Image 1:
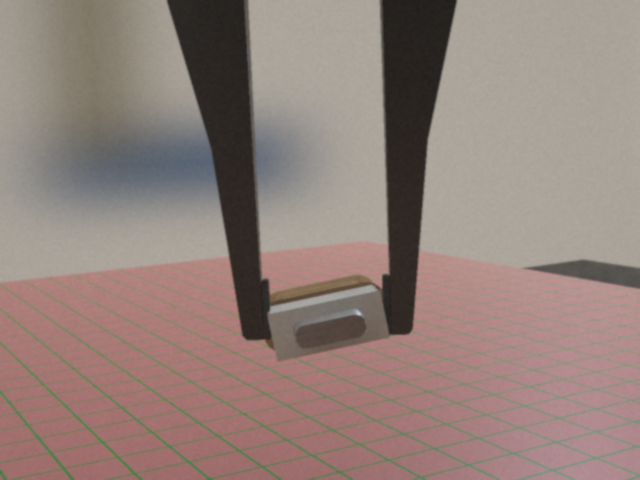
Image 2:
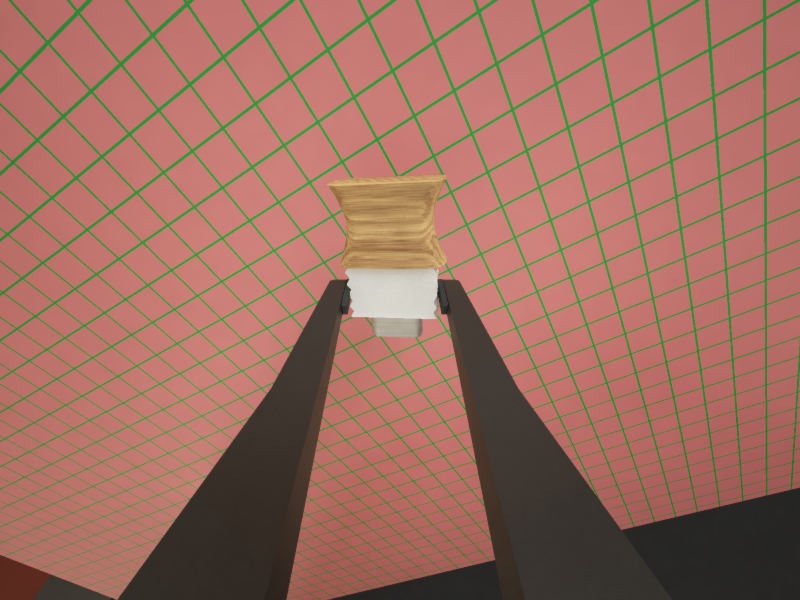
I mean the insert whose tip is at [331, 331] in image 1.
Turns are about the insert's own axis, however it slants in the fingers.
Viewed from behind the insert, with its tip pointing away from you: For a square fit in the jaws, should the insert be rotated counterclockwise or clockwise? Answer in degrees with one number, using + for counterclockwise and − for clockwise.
10
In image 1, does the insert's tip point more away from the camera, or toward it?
toward
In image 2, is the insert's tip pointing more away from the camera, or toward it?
away
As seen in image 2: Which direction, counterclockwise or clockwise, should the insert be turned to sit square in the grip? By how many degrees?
counterclockwise, 10°
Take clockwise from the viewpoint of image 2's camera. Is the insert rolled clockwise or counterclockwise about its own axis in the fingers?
clockwise
